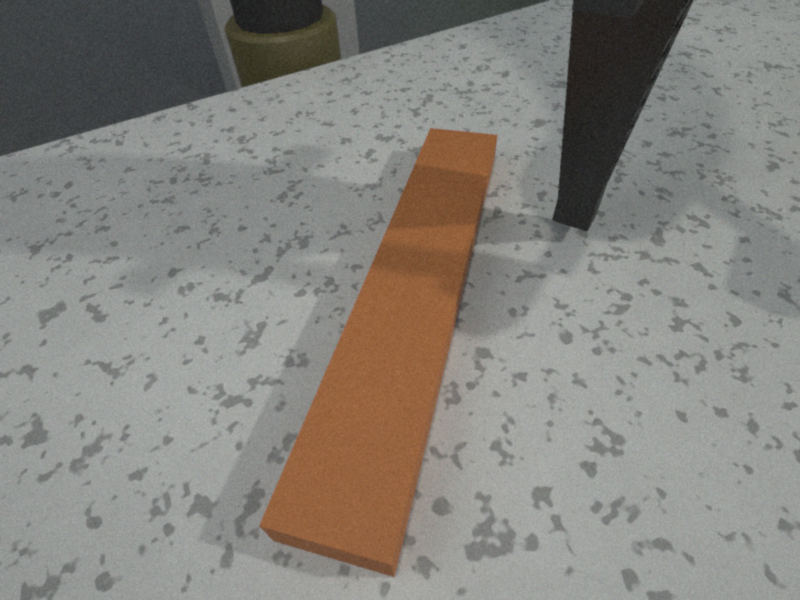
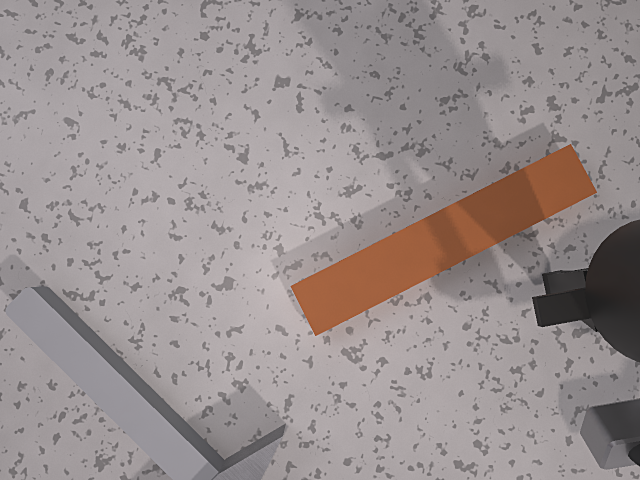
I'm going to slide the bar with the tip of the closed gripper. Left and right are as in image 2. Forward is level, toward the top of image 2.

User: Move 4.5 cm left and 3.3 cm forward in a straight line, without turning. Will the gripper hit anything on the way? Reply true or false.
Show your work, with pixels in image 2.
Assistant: Path of the gripper's tip: (553, 283) to (487, 236)
Height above the table: 0.7 cm to 0.7 cm
After 3.7 cm, a finger hits the bar at (500, 241).
Answer: true
